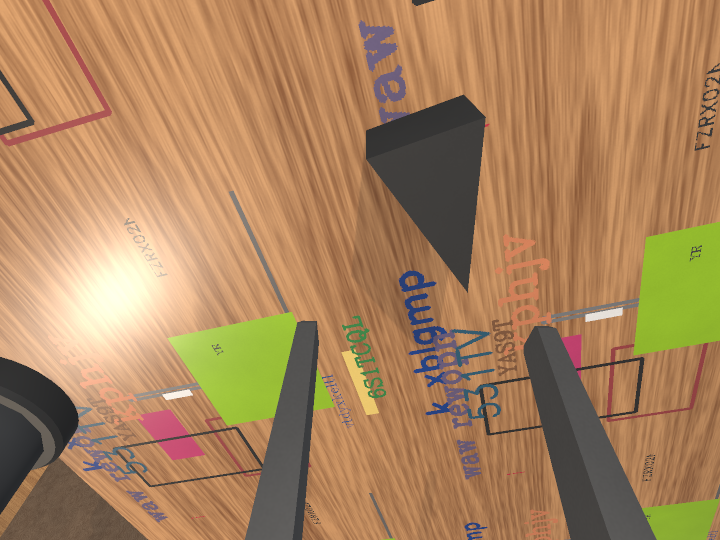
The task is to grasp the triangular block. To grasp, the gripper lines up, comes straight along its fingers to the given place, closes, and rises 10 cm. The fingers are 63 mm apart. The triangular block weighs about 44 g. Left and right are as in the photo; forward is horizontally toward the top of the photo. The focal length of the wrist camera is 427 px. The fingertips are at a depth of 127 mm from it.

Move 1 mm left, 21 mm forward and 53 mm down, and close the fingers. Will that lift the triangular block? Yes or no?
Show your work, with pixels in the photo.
Open fingertips: (324, 195) and (491, 199)
Their height above the table: 29 mm
Way in: clear.
The fingers overlap it by 10 mm from their tips.
Width at the pads: 29 mm
Once gripped, the pads press on it about 15° from head-on.
Weight: about 44 g
Center of mass: (434, 179)
The pads can hold that.
Answer: Yes
